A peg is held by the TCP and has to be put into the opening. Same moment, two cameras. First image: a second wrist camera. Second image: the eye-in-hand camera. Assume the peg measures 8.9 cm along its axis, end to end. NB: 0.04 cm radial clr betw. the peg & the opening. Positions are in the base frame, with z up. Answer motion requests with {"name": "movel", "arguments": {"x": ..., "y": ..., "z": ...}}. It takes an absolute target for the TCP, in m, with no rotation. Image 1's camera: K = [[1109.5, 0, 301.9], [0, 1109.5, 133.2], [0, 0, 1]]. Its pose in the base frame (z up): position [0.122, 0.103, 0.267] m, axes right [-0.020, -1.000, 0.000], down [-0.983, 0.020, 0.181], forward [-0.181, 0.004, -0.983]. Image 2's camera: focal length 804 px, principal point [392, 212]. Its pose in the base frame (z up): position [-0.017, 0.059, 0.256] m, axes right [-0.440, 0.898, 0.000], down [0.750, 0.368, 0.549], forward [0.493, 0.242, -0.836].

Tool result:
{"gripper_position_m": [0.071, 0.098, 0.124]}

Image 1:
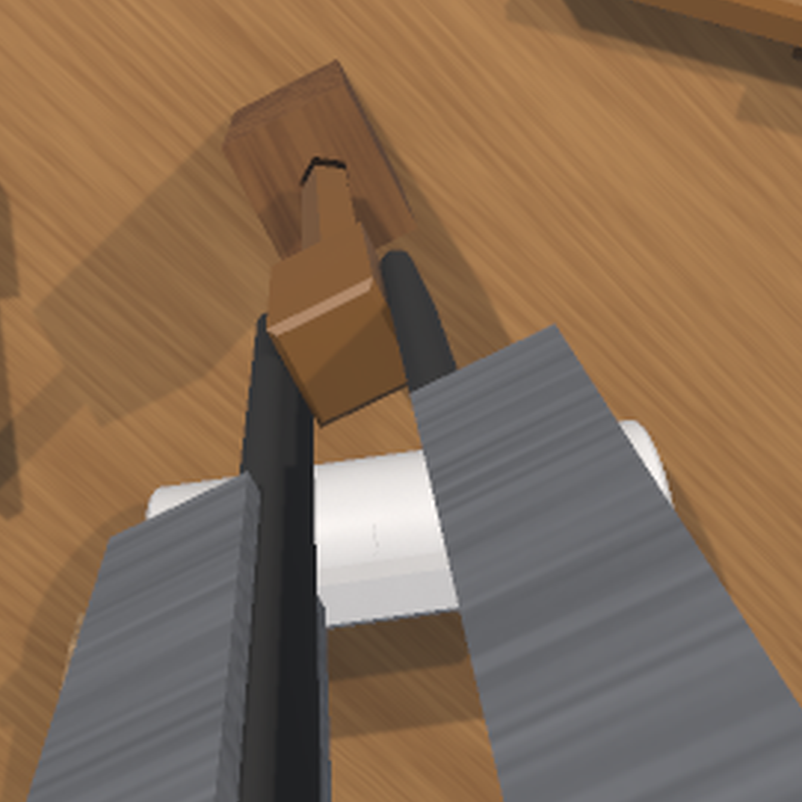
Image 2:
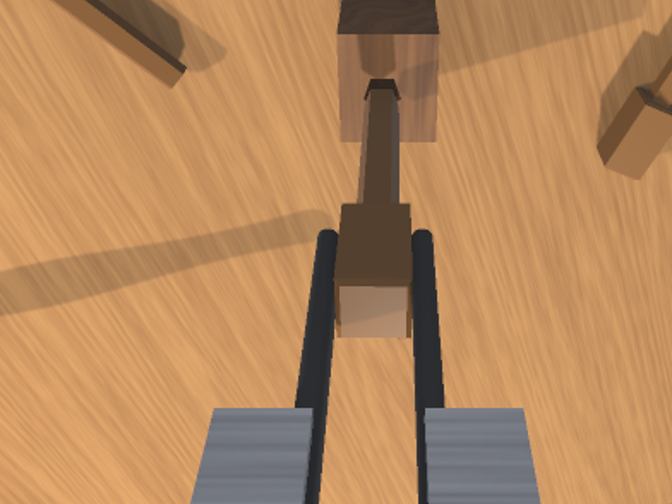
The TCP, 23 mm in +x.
{"name": "movel", "arguments": {"x": 0.094, "y": 0.098, "z": 0.124}}
